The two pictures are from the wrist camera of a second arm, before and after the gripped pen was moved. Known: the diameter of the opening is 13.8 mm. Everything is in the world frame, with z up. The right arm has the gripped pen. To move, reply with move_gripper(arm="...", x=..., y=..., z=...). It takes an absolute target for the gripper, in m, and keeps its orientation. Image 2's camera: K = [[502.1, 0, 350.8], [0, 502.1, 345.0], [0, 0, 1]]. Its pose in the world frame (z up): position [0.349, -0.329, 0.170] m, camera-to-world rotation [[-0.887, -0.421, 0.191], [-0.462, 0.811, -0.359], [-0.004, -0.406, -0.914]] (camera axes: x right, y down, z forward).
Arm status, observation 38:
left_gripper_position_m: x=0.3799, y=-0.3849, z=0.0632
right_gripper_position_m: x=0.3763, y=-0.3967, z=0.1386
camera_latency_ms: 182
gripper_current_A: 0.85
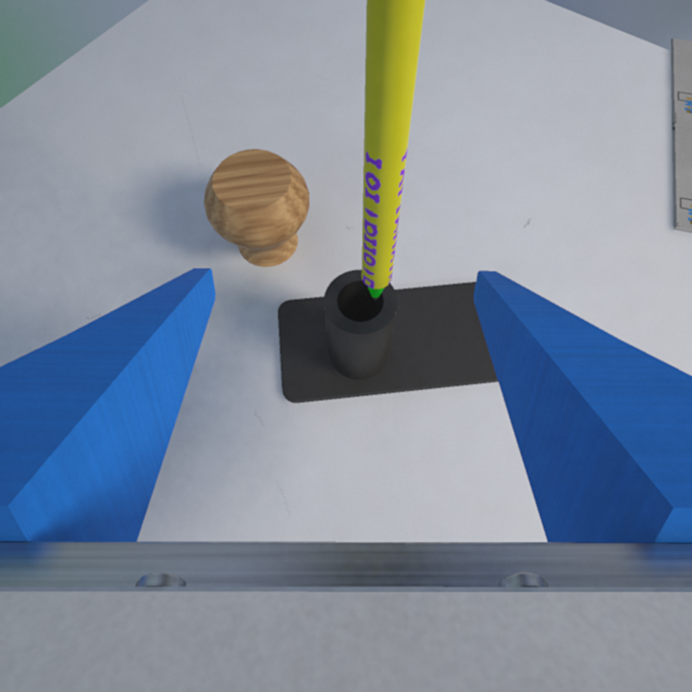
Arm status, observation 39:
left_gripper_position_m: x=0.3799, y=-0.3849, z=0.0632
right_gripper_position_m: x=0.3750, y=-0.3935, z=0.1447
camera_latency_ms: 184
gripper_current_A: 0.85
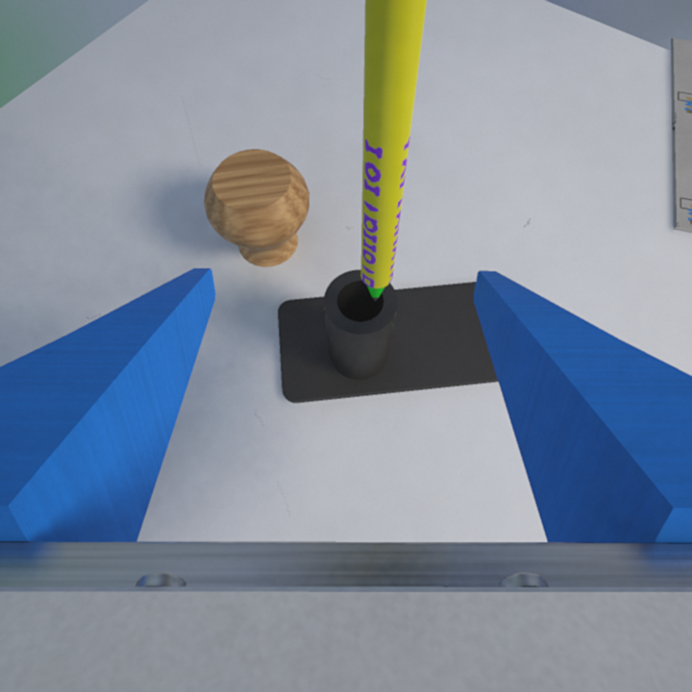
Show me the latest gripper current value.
0.85 A
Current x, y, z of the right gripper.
x=0.3750, y=-0.3935, z=0.1447
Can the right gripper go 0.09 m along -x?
move_gripper(arm="right", x=0.2850, y=-0.3935, z=0.1447)
